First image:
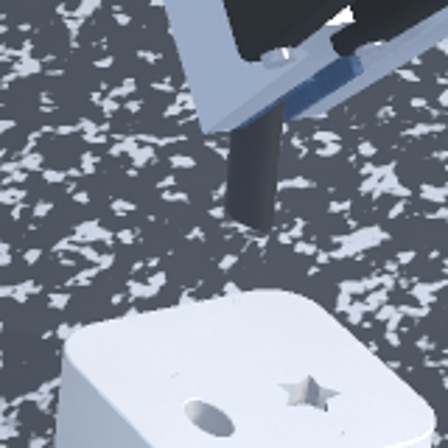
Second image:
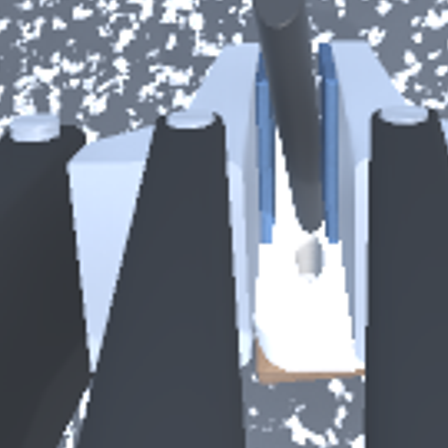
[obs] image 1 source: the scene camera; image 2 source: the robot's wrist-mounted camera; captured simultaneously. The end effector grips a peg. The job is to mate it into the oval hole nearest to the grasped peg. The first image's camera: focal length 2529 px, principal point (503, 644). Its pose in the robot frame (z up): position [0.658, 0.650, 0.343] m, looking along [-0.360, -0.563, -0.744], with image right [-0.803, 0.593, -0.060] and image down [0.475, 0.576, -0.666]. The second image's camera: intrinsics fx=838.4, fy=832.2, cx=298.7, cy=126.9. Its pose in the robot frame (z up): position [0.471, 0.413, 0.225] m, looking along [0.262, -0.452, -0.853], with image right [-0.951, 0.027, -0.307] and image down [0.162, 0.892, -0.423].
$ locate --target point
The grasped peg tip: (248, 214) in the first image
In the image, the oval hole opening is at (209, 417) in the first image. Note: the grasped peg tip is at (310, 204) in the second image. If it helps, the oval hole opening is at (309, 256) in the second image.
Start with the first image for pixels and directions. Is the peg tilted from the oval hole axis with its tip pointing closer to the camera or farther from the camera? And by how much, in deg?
farther, 2°
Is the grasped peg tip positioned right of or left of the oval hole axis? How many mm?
right, 1.9 mm
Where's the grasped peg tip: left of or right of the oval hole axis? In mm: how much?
right, 1.9 mm
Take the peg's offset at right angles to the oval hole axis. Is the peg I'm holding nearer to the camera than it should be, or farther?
It's nearer than it should be.
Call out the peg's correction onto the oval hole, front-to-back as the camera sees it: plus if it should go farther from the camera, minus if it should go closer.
+2.9 mm
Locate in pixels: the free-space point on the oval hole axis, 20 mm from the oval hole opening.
(222, 318)
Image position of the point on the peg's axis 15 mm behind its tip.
(255, 132)
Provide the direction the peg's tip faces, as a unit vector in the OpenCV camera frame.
[-0.13, 0.76, 0.63]
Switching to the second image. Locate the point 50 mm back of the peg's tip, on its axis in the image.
(288, 61)
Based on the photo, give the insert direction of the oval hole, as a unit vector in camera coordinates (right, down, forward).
[0.01, 0.45, 0.89]
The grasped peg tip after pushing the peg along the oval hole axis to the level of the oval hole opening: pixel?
(309, 271)
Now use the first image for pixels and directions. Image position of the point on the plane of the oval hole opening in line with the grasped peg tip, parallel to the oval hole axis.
(219, 428)
